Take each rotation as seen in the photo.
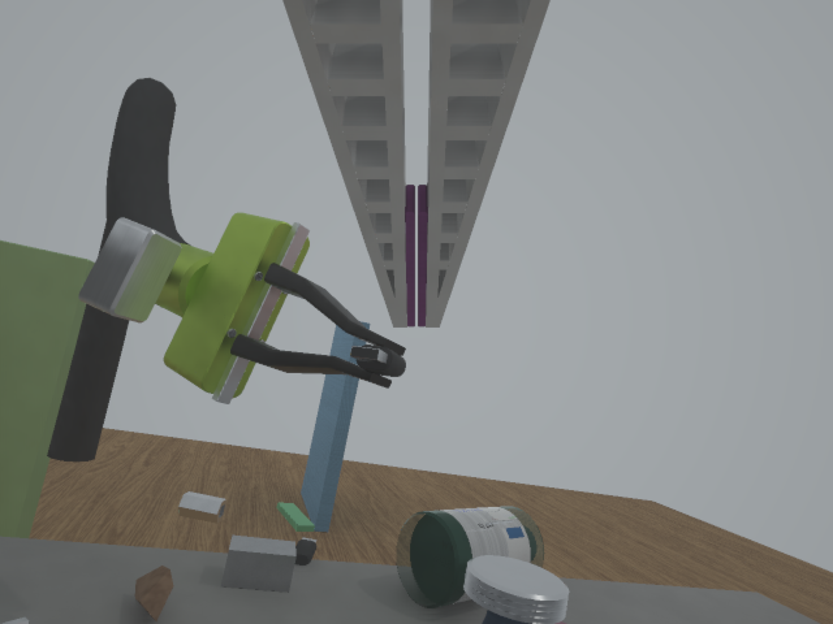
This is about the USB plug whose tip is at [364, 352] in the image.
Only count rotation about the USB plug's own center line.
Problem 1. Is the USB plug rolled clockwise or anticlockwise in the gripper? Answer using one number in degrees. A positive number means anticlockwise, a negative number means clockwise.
14
